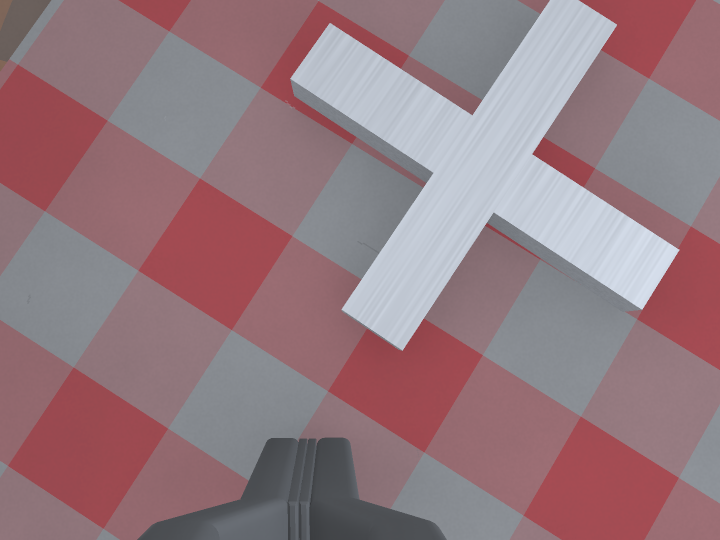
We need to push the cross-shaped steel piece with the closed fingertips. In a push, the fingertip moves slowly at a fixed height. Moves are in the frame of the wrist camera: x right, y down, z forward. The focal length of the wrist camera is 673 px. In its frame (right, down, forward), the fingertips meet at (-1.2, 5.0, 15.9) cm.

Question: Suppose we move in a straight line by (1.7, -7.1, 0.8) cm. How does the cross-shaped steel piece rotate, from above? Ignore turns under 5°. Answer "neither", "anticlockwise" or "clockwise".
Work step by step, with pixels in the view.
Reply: The push goes from (308, 481) to (380, 185).
In the view, it goes mostly up.
The center of mass is at (478, 169).
The push's line passes left of the center of mass.
Pushing up, left of the center of mass, turns it clockwise.
Answer: clockwise

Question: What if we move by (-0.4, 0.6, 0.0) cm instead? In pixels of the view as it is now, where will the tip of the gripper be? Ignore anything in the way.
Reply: (290, 507)

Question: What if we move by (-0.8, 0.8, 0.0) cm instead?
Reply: (275, 516)
